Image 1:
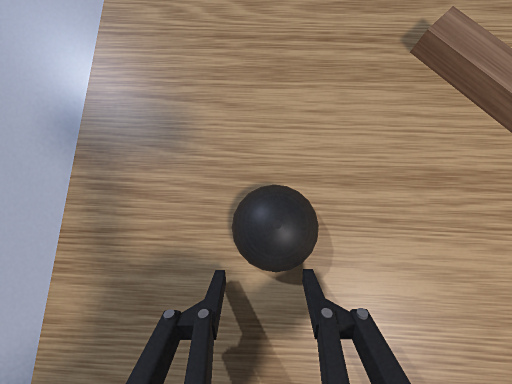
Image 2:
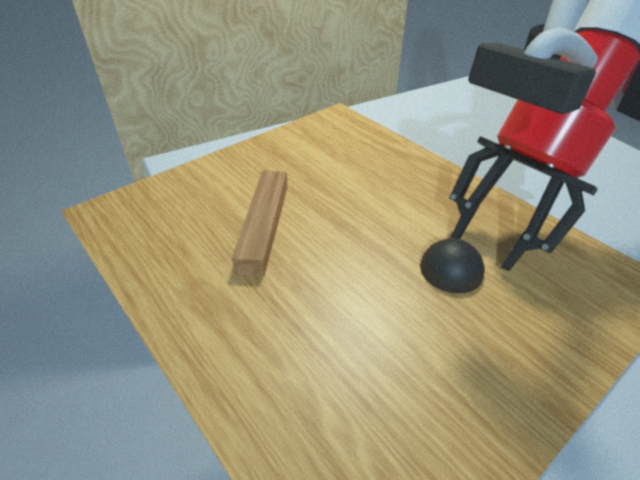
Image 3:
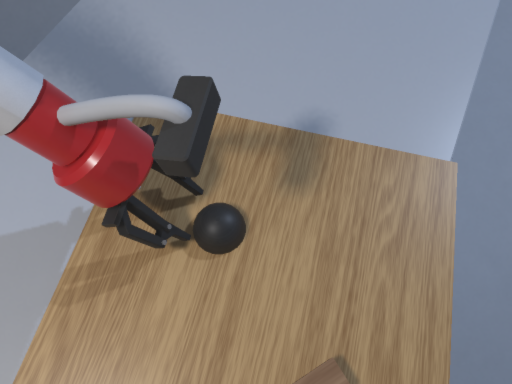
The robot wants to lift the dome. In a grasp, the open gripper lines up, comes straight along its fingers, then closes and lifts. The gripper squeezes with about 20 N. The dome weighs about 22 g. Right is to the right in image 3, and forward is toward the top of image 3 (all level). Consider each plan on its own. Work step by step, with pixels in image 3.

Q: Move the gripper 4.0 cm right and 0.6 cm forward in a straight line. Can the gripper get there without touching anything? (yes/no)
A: Path of the gripper's tip: (193, 214) to (234, 209)
Height above the table: 0.6 cm to 0.6 cm
After 0.4 cm, a finger hits the dome at (195, 234).
Answer: no

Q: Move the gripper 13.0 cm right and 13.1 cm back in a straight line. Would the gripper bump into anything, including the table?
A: Path of the gripper's tip: (193, 214) to (338, 359)
Height above the table: 0.6 cm to 0.6 cm
After 1.5 cm, a finger hits the dome at (212, 204).
Answer: Yes
